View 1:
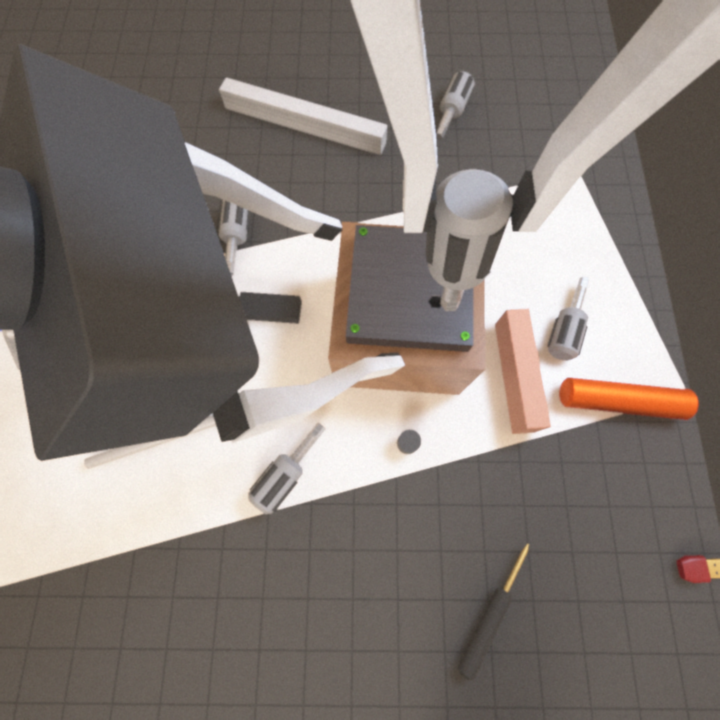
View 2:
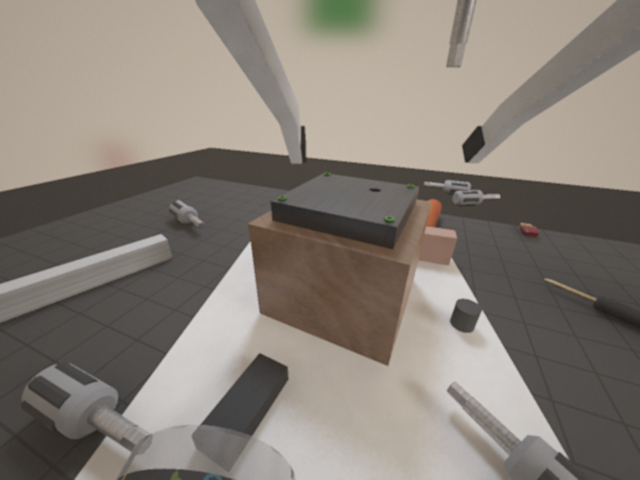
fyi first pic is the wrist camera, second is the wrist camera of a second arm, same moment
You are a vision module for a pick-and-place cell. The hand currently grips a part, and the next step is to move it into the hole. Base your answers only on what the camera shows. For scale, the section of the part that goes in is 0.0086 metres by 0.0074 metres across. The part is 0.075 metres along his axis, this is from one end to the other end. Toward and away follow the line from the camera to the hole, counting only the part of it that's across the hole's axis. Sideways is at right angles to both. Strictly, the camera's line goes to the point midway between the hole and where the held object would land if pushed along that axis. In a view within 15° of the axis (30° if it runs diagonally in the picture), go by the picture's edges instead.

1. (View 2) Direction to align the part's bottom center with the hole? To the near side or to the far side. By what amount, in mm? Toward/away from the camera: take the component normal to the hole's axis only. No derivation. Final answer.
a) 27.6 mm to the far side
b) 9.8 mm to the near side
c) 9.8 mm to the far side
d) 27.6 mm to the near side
c
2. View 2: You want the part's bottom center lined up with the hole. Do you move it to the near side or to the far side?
far side
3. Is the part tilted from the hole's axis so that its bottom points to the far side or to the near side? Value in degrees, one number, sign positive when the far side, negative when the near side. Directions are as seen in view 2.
+5.6
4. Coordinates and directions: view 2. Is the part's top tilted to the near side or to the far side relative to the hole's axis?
near side
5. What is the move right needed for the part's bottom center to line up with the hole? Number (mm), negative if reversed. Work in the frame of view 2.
-33.9
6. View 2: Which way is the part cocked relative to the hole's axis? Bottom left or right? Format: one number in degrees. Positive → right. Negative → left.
+1.4
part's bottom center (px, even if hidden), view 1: (450, 304)
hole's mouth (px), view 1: (435, 301)
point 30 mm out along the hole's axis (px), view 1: (444, 279)
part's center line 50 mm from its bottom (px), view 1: (463, 242)
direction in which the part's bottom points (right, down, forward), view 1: [0.10, 0.30, 0.95]
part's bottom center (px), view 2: (453, 67)
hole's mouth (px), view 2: (374, 189)
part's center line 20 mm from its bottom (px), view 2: (463, 18)
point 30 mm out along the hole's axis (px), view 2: (380, 146)
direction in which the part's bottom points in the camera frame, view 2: [0.04, 0.83, 0.55]
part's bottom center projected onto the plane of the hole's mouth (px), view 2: (424, 199)
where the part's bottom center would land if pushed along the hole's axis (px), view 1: (426, 353)
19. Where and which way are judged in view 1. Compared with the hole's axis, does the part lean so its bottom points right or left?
right
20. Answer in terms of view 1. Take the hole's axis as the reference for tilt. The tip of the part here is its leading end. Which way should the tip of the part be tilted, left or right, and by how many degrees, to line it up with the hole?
Left, 5.6 degrees
